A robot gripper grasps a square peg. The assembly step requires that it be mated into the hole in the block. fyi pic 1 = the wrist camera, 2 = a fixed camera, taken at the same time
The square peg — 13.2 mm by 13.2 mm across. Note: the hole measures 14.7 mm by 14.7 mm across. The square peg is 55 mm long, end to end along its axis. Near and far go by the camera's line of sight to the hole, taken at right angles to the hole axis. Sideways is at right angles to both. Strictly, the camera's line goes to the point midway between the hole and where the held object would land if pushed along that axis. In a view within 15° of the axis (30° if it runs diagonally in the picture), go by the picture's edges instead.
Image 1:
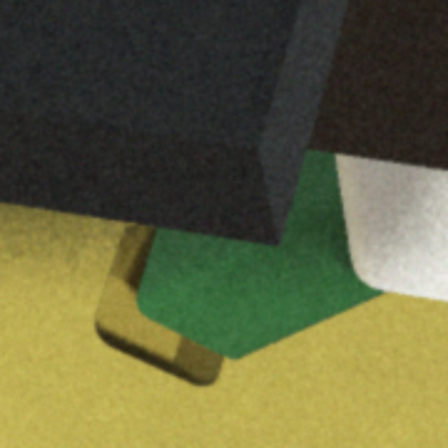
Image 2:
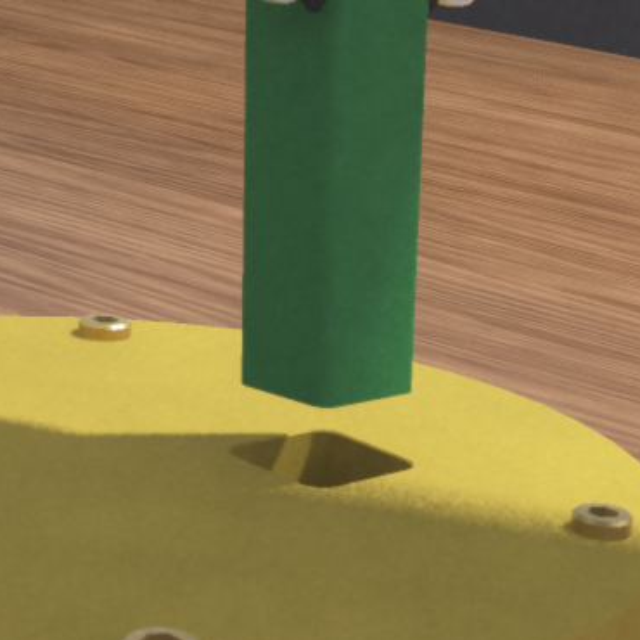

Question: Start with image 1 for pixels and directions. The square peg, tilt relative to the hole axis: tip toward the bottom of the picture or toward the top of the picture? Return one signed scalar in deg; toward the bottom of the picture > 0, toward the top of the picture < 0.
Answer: -3
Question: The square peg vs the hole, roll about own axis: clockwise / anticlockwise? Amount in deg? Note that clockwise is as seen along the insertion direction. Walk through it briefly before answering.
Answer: Across its tip, its midline runs from (149,253) to (257,310)
Matched to the hole, that would run from (149,253) to (257,310)
So it's rolled about 0°
Answer: 0°
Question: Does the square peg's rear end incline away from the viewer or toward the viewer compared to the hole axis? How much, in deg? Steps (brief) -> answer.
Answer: Tip at (204,282)
20 mm back along its center line: (315,225)
If it were straight, that would be at (305,219)
The difference has a component of 5.7 px away from the viewer
At about 8.46 px/mm, that's 5.7 / 8.46 = 0.7 mm
Its rear end leans asin(0.7 / 20) = 2° that way, so its tip points toward the viewer
Answer: Away, 2°
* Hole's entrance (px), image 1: (172,304)
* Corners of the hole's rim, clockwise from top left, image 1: (129,215), (248,274), (214,393), (90,336)
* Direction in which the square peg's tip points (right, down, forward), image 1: [-0.65, 0.24, 0.72]
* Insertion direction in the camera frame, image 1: [-0.60, 0.26, 0.75]
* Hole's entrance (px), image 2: (321,457)
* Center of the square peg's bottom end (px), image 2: (327,387)
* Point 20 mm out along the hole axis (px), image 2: (334,266)
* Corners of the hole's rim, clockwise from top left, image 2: (219,448), (324,426), (421,465), (317,490)
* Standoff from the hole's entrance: 7.5 mm
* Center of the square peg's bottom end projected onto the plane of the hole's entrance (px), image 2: (322,457)
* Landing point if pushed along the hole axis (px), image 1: (171,304)
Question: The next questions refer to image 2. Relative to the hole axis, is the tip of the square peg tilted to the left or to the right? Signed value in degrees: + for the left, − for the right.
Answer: -2
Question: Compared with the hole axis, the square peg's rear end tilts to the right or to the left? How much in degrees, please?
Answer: Left, 2°
